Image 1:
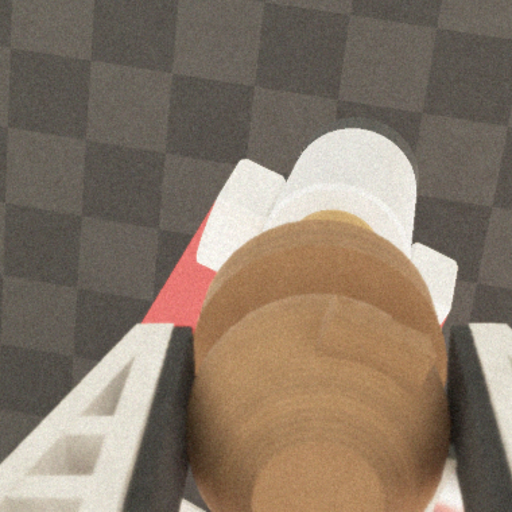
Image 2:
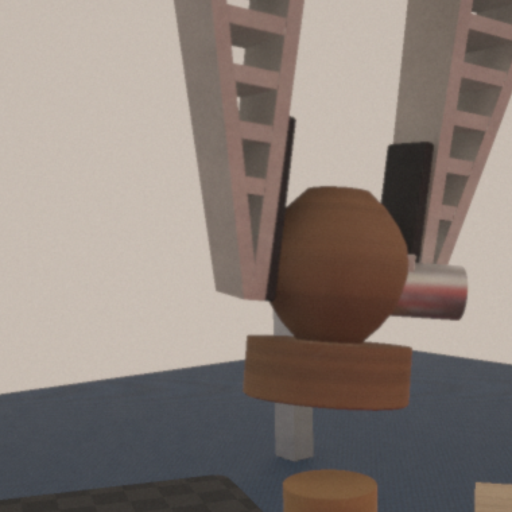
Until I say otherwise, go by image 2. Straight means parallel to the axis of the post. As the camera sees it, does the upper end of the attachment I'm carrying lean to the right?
Yes
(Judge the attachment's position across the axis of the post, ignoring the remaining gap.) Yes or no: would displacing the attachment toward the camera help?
Yes
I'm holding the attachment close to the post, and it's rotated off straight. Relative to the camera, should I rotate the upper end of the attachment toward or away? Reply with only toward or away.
toward
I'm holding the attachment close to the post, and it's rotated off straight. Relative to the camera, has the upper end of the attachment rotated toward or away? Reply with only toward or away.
away
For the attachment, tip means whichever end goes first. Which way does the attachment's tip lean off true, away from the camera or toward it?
Toward
